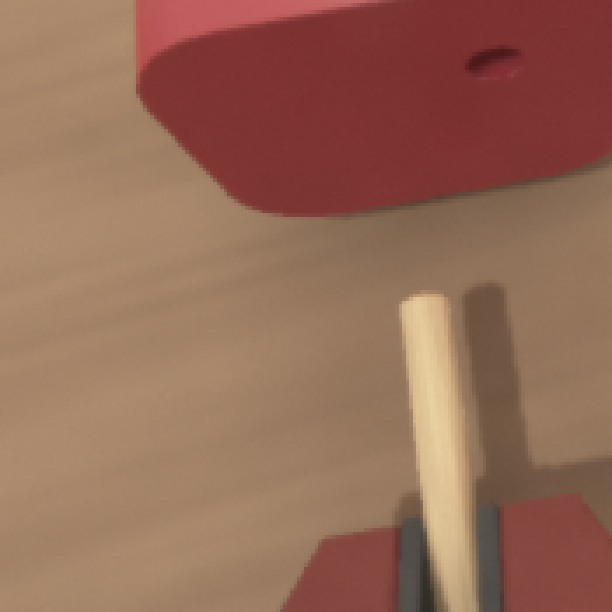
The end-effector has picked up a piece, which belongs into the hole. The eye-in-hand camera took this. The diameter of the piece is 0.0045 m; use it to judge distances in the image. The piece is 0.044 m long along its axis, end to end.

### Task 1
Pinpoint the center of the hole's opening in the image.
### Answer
x=495, y=64

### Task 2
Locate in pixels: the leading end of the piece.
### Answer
x=424, y=297

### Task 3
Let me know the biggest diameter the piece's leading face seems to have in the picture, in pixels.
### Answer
37 px

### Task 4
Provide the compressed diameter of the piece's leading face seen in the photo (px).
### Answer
11 px

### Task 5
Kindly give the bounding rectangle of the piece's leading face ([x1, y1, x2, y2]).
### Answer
[405, 291, 442, 303]

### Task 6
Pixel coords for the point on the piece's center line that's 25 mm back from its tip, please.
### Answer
x=460, y=587

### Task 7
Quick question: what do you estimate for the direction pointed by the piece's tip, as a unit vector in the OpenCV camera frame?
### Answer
[-0.16, -0.91, 0.37]

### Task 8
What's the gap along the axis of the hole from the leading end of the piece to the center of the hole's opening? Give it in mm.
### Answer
13.7 mm

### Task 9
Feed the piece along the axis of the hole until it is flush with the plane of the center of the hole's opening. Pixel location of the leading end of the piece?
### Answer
x=406, y=161

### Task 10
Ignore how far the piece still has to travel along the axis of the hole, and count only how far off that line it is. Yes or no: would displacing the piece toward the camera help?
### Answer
Yes

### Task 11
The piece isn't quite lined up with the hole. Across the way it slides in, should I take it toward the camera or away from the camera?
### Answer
toward

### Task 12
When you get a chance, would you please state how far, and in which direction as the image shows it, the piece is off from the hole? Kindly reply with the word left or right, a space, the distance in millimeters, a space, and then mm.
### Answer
left 9.0 mm

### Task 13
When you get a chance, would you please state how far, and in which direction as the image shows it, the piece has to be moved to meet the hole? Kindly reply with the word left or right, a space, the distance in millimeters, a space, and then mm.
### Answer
right 9.0 mm
